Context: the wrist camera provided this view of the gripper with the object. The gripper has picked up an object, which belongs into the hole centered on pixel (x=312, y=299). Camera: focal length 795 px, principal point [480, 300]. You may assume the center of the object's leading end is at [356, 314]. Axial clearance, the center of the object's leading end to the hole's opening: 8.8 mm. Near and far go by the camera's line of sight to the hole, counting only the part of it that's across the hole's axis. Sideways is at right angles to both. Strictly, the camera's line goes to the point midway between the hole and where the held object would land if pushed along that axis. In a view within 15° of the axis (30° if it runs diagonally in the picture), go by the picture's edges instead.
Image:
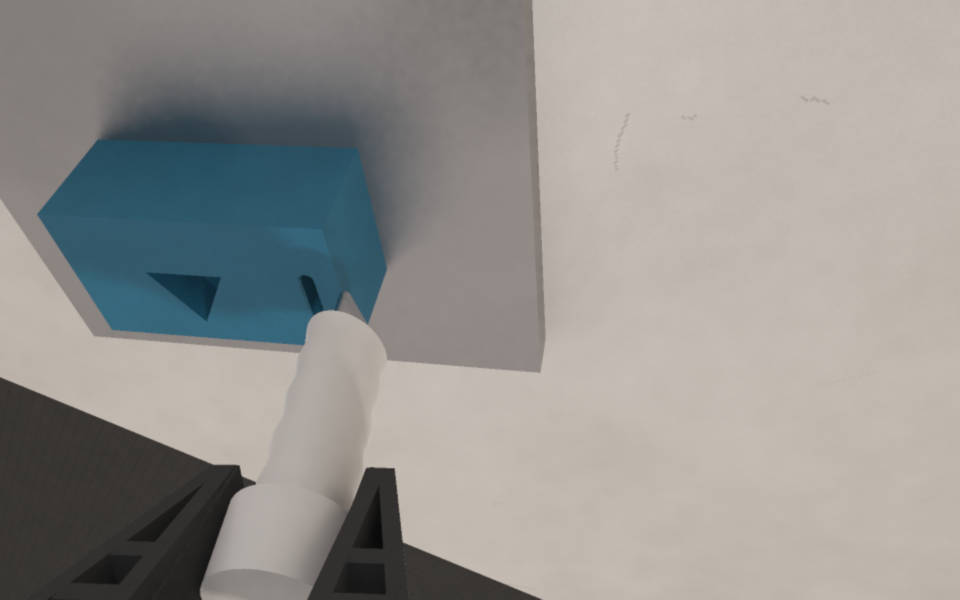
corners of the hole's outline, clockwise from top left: [298, 276], [311, 277], [326, 321], [314, 320]
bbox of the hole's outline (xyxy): [298, 276, 326, 321]
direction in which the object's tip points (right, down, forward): [0.08, -0.69, 0.72]
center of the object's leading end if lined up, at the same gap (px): [300, 328]
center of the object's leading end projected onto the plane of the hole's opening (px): [367, 284]
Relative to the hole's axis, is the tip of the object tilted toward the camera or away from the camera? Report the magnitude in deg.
away, 6°
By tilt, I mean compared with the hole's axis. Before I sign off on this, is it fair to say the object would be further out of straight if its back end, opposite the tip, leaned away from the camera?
No
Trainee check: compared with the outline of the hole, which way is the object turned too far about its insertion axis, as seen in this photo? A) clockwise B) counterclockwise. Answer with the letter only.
B
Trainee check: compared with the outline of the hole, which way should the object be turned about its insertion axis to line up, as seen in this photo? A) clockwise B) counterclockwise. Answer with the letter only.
A
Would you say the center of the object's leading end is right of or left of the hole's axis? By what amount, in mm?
right, 10.2 mm
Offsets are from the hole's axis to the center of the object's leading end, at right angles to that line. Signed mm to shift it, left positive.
10.2 mm
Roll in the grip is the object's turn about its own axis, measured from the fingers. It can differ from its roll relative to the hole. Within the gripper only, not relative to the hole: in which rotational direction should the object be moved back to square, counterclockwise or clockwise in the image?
Clockwise
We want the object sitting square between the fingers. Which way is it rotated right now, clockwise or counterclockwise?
Right now it's rotated counterclockwise, by 14°.
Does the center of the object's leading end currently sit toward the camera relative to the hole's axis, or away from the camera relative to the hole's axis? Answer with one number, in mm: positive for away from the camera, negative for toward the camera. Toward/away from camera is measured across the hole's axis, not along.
-12.1
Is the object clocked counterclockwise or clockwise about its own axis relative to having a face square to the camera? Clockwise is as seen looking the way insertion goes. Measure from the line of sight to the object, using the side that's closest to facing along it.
counterclockwise
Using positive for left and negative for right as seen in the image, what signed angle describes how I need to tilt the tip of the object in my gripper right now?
-3°
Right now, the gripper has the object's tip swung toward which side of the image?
Left
